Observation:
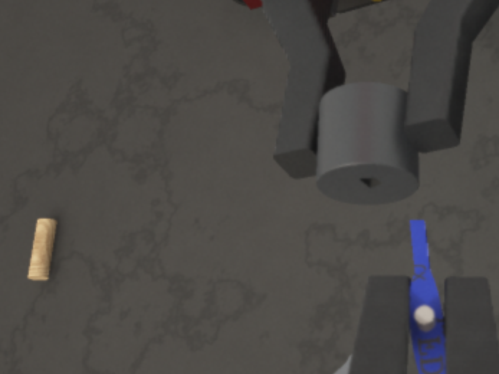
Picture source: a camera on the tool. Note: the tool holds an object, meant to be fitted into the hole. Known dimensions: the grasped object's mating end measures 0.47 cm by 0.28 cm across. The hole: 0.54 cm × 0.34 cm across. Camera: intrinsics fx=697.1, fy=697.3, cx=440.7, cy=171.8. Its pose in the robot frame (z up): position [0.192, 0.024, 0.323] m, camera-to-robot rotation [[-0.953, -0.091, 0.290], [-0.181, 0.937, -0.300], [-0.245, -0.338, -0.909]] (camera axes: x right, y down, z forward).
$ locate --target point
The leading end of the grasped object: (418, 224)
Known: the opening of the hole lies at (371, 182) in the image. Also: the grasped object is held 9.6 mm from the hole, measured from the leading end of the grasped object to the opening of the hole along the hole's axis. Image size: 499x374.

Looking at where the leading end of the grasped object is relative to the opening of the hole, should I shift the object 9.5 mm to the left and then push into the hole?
Not yet. Swing the object's rear end 4° to the left and 8° away from the viewer, pivoting on its tip. Twist it 18° anticlockwise, as seen from its rear end. Then make that move, and slide it straight in.

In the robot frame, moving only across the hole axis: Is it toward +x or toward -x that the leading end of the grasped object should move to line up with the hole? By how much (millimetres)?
+x, 8.9 mm

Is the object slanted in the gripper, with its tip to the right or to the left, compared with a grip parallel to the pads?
Left

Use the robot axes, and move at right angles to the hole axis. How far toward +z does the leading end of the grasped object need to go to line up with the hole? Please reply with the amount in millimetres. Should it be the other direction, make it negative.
2.7

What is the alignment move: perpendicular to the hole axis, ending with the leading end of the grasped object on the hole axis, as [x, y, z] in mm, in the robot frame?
[8.9, 2.0, 2.7]

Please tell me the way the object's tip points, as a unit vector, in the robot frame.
[0.33, -0.93, -0.17]

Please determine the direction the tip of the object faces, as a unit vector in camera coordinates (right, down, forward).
[-0.11, -0.84, 0.53]

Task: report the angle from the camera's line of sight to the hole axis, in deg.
66°

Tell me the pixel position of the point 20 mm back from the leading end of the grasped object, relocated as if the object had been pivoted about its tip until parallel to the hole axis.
(420, 321)

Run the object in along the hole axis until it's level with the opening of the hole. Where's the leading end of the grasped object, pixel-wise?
(417, 181)
